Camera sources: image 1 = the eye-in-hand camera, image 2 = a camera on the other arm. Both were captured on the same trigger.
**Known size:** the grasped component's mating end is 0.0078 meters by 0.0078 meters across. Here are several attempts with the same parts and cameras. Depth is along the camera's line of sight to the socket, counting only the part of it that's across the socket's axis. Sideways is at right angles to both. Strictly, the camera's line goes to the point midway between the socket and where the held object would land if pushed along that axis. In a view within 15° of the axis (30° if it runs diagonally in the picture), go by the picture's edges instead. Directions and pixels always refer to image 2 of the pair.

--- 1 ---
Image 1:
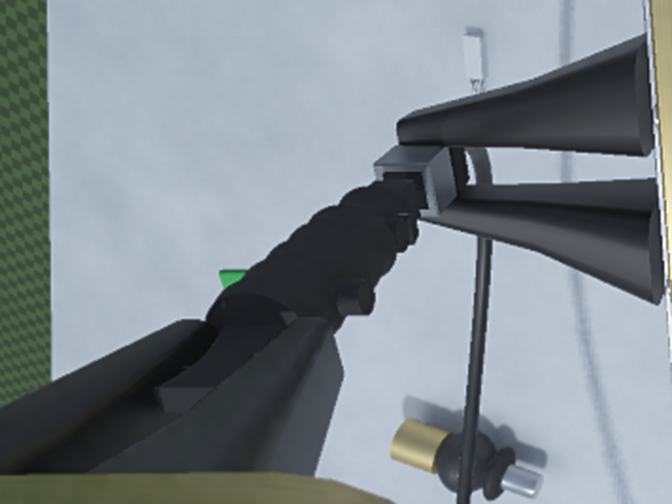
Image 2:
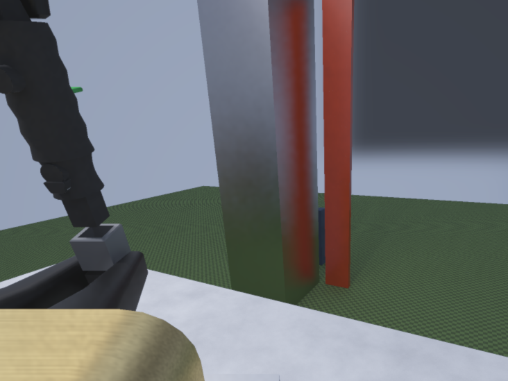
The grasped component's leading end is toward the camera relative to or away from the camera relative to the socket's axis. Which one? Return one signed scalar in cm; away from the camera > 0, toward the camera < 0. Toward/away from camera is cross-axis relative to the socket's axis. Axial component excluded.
0.0
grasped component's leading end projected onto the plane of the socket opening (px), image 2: (96, 231)

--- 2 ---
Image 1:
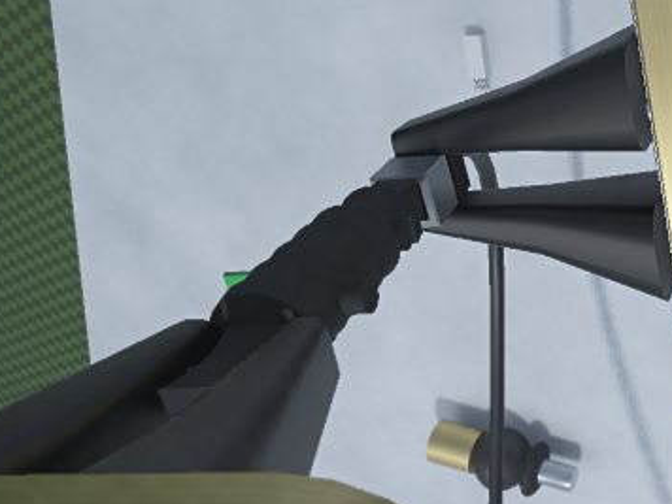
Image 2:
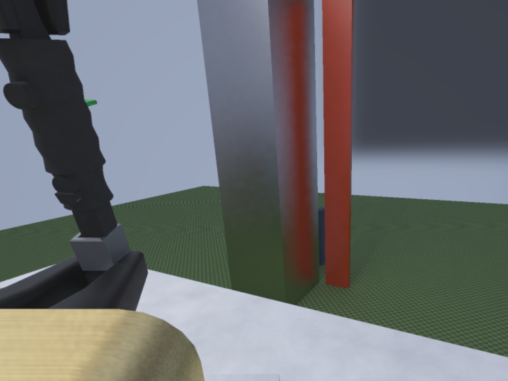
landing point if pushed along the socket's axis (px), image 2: (100, 231)

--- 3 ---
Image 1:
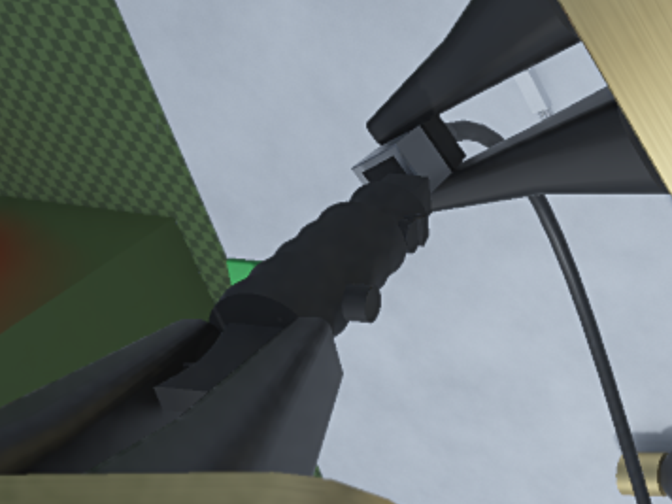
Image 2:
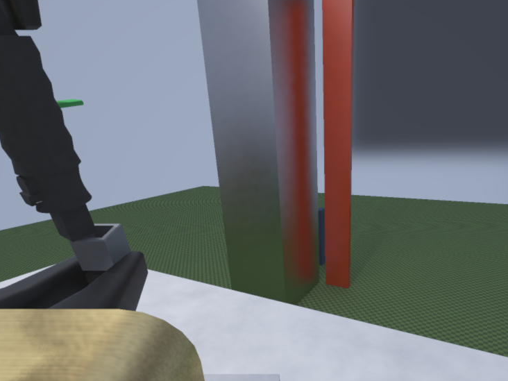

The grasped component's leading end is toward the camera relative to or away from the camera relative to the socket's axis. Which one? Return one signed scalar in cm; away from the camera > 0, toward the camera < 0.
0.0
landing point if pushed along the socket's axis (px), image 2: (79, 236)

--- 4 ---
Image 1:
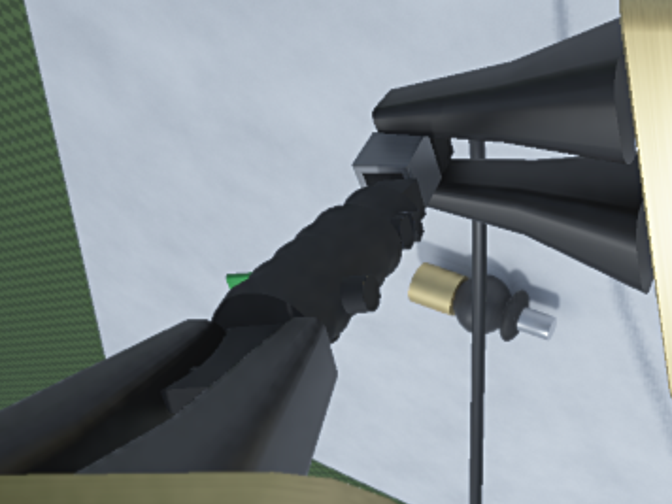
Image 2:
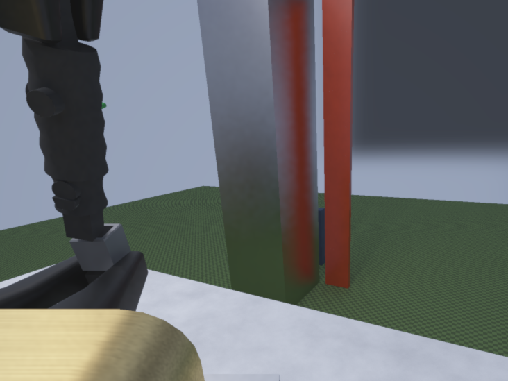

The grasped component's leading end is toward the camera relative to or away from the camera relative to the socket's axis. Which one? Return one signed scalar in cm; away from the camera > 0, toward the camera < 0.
-0.2
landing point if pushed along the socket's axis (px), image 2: (87, 236)
